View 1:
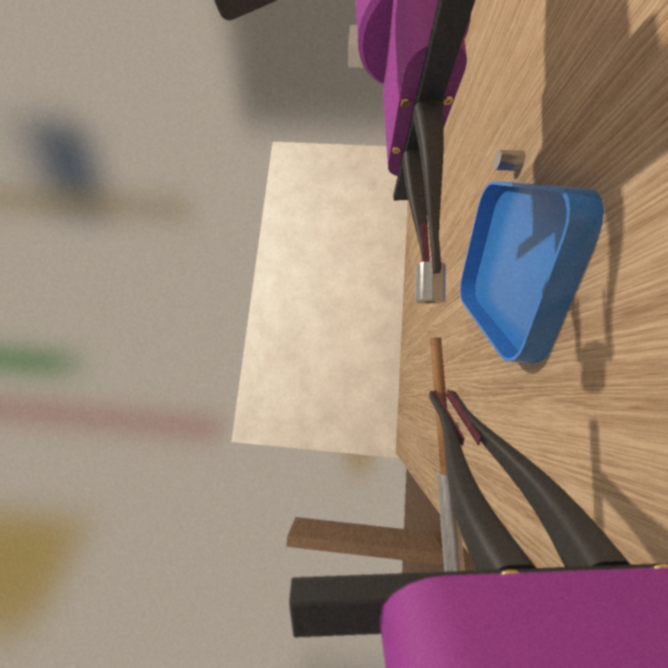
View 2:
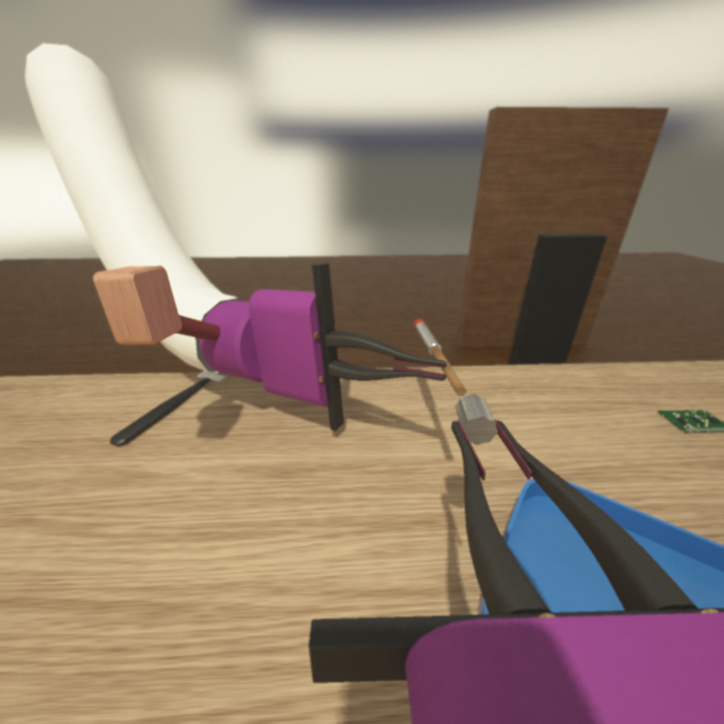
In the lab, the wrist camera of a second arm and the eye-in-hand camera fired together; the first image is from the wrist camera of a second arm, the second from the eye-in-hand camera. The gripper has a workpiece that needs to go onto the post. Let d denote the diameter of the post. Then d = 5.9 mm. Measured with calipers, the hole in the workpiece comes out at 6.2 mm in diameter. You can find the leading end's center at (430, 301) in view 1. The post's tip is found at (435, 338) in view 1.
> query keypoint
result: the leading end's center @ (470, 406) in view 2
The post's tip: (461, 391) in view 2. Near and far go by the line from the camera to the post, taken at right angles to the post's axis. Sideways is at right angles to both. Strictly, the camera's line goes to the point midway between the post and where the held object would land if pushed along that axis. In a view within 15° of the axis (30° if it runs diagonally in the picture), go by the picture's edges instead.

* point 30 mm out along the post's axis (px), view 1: (431, 283)
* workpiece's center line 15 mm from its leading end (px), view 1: (430, 274)
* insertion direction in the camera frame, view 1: [0.03, 0.99, -0.16]
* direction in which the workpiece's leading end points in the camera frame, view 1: [-0.03, 1.00, -0.06]
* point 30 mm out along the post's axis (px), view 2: (479, 420)
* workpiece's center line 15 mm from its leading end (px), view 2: (477, 424)
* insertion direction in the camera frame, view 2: [-0.02, -0.38, 0.93]
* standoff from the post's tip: 19.6 mm
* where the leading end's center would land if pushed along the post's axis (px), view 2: (459, 389)
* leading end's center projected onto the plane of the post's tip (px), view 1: (432, 337)

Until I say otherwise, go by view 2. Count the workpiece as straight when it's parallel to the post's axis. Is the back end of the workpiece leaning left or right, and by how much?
Left, 6.9°

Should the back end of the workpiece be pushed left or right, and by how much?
Right, 6.9°

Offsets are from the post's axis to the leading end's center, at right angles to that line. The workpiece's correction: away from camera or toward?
Away from the camera.

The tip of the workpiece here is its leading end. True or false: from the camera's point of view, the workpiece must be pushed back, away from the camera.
True
